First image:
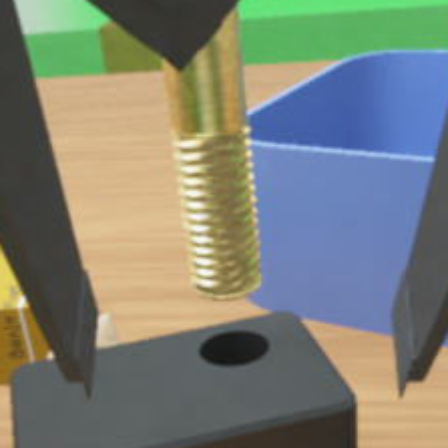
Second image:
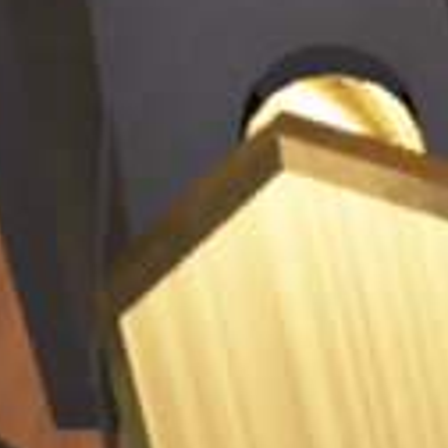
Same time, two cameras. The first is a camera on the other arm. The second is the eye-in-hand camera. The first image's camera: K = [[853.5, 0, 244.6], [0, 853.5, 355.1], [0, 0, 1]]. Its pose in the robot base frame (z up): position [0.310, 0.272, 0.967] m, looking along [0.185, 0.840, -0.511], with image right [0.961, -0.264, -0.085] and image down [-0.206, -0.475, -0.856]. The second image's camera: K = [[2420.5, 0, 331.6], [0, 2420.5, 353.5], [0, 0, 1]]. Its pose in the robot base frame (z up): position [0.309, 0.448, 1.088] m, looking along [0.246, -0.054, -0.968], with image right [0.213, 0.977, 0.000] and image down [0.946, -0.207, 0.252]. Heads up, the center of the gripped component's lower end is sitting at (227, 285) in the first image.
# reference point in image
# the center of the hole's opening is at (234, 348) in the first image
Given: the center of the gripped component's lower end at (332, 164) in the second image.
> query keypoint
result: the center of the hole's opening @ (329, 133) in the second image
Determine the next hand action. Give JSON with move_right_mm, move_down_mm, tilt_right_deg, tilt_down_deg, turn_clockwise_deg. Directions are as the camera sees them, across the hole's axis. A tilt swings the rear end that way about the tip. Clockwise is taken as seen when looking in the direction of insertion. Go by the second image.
{"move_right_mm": -0.2, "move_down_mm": 0.0, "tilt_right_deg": 0, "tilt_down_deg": 0, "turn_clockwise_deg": 0}
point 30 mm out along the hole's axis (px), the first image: (221, 227)
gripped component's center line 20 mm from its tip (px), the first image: (218, 200)
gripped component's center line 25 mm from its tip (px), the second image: (332, 221)
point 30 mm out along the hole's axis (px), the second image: (329, 194)
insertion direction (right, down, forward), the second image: [0.00, -0.25, 0.97]
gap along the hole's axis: 16.1 mm
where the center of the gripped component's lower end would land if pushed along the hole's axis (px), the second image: (332, 133)
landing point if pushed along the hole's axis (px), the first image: (234, 347)
